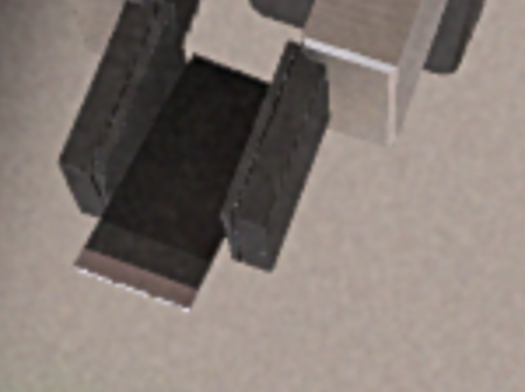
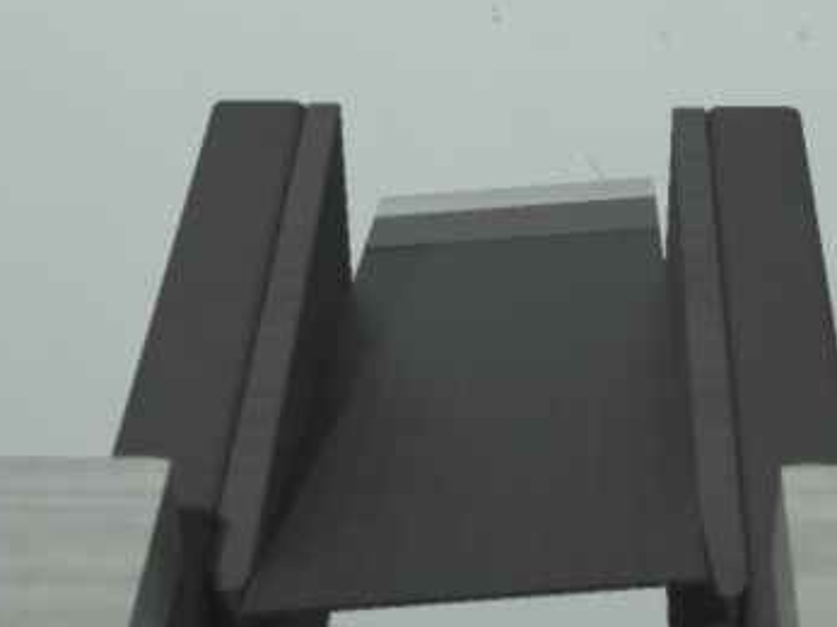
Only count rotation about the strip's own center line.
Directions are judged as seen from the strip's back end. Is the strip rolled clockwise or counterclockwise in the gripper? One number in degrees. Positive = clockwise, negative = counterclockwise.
-5

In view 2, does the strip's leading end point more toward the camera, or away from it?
Away
